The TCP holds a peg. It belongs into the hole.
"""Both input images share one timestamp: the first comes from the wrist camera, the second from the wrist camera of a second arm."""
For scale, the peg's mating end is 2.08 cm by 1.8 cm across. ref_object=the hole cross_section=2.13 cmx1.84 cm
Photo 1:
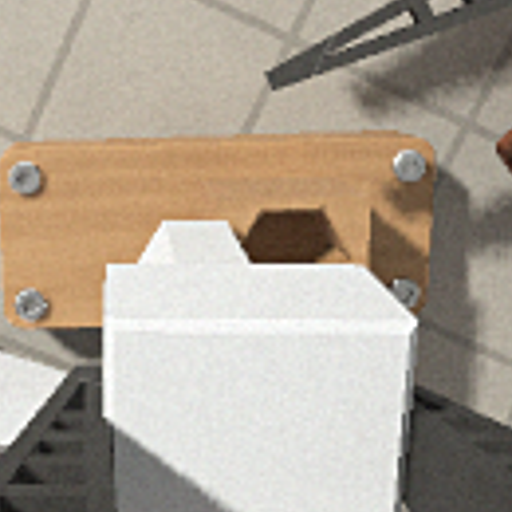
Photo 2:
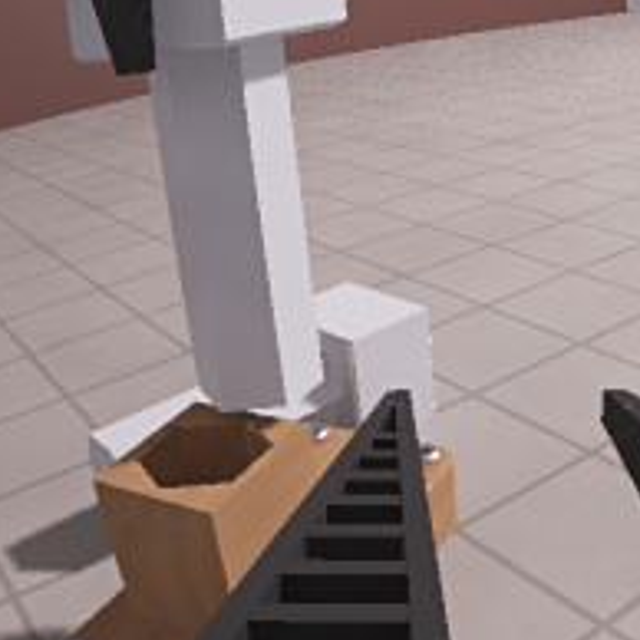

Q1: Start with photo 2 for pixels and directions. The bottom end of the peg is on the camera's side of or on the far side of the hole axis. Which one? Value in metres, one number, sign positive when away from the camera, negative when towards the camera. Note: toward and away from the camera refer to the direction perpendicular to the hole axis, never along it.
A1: 0.013
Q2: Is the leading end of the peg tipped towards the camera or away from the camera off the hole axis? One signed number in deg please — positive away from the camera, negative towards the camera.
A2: -2
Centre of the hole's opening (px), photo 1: [292, 264]
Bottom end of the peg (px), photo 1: [193, 272]
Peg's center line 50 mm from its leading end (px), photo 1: [222, 366]
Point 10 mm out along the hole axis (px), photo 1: [304, 277]
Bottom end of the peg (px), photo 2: [261, 385]
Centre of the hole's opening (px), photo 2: [202, 451]
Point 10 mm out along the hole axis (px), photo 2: [189, 393]
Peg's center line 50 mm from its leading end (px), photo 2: [217, 80]
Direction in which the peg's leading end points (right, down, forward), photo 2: [0.09, 0.92, 0.38]
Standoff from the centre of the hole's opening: 0.003 m
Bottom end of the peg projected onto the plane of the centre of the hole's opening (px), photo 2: [263, 399]
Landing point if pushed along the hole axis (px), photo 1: [191, 269]
